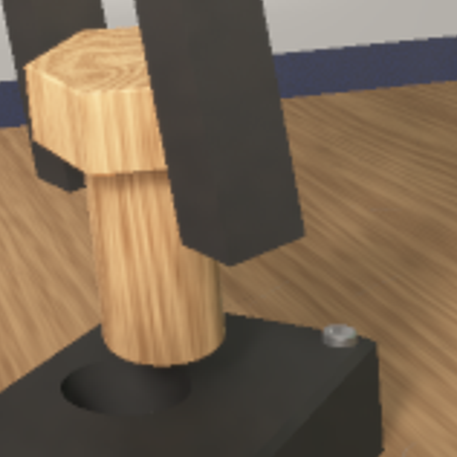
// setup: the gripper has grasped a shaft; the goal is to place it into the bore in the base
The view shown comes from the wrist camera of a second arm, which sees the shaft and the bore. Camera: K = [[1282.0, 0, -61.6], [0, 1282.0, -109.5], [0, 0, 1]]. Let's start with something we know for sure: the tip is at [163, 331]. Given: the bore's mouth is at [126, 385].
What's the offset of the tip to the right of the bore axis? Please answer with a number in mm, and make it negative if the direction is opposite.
+8

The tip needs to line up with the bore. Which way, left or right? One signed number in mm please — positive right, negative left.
-8

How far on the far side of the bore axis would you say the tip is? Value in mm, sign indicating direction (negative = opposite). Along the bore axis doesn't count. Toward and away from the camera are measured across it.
+4

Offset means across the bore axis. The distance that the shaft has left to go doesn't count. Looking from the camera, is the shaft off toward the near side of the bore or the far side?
Far side

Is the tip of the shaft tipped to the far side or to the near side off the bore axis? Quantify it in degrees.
8.8° to the far side

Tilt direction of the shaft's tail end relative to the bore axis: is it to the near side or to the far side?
near side

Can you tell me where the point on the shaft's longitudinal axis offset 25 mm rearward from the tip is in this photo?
[150, 209]

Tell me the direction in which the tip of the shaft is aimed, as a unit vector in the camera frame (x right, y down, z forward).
[0.13, 0.97, 0.19]

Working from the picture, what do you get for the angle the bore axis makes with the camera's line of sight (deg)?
66.2

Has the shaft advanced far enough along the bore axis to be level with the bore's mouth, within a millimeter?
no

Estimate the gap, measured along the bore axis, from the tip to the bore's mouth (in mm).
9

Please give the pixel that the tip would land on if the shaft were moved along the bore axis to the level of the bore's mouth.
[166, 376]
